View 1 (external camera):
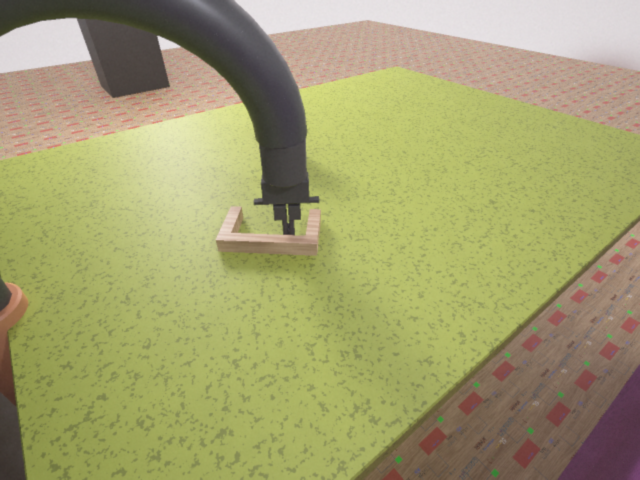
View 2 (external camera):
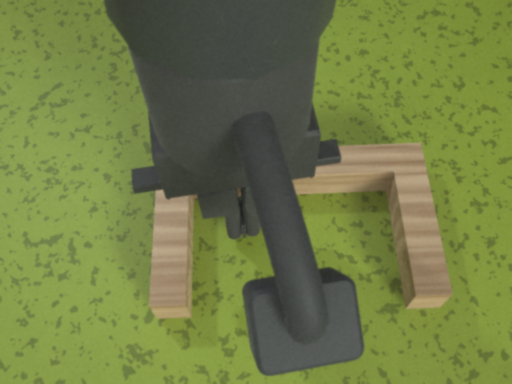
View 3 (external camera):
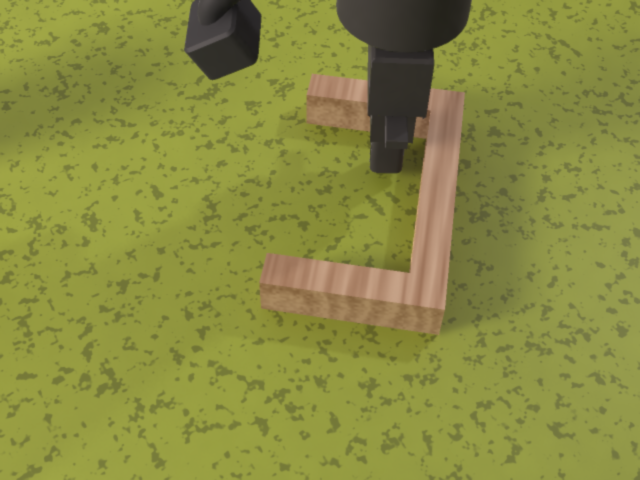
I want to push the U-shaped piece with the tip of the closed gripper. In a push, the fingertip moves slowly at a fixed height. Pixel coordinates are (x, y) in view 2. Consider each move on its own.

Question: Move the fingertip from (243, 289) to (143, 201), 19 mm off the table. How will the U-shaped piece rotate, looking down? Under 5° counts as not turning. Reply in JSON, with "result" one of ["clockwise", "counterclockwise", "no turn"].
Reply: {"result": "clockwise"}

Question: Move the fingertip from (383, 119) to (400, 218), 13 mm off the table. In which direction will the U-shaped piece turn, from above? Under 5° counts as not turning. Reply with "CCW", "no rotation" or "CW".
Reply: CW

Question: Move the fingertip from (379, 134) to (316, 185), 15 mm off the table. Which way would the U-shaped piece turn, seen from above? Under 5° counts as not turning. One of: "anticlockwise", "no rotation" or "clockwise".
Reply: clockwise

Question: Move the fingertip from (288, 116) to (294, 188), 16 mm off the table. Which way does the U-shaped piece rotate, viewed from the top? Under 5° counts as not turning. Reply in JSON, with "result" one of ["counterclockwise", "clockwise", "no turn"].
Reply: {"result": "no turn"}

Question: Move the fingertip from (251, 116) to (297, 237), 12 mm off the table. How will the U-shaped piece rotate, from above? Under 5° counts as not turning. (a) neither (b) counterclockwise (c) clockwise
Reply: b

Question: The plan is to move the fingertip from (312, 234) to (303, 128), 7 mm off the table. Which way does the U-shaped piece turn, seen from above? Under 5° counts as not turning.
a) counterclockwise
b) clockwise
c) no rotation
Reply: a

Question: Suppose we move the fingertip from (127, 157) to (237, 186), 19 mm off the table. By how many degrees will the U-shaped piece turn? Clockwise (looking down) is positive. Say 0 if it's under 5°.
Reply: 0

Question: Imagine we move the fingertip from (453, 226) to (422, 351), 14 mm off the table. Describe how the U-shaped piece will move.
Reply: It slides, and turns clockwise by about 15° (seen from above).

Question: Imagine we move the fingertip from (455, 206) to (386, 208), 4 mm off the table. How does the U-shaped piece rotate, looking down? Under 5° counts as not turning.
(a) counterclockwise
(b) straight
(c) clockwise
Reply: b
